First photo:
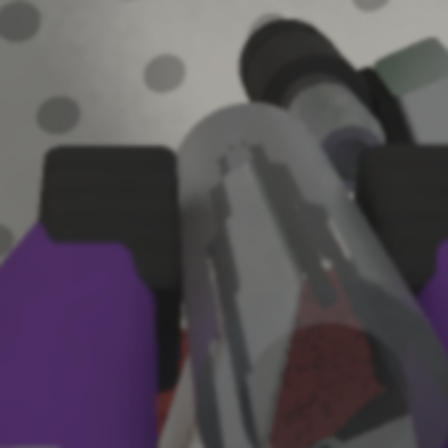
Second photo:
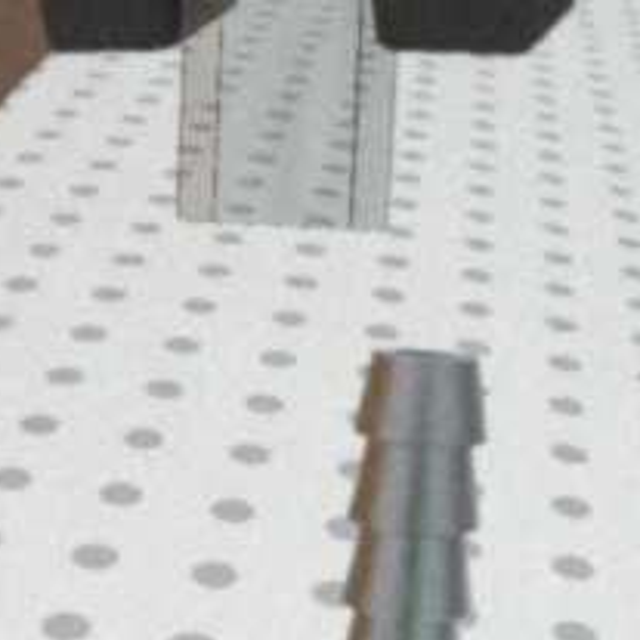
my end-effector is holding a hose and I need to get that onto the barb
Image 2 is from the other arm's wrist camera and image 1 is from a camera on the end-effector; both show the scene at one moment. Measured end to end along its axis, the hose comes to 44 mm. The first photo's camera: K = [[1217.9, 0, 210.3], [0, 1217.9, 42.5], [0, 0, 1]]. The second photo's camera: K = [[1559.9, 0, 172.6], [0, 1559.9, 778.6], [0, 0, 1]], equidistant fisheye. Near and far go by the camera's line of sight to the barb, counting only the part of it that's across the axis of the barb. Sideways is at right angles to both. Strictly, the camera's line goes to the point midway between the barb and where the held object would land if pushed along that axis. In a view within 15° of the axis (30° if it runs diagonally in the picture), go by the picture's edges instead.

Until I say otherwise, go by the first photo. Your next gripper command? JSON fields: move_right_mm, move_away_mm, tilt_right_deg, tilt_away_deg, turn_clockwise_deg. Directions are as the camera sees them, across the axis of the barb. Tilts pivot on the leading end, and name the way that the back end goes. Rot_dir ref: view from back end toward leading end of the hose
{"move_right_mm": 8.9, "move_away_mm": 5.1, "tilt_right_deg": 0, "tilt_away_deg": 0, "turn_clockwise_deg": 0}
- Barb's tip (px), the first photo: (351, 159)
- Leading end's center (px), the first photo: (248, 177)
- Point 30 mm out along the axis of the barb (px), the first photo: (427, 269)
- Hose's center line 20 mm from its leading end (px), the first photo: (274, 252)
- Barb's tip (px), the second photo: (426, 353)
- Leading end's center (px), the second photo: (282, 225)
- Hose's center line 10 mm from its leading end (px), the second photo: (289, 69)
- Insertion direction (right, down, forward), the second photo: [-0.04, 0.93, 0.36]
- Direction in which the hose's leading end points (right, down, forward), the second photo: [-0.04, 0.93, 0.36]
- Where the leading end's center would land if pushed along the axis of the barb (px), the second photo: (276, 337)
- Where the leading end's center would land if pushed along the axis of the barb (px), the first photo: (241, 156)
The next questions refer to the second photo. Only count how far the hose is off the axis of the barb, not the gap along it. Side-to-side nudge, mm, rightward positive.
9.3 mm
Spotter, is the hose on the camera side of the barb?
No
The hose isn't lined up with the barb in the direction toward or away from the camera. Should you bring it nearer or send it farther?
Nearer
